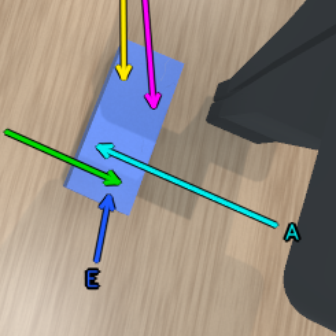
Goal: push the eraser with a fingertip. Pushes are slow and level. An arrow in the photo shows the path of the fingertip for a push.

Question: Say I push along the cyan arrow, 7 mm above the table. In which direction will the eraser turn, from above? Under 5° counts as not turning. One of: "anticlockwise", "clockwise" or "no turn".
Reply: clockwise
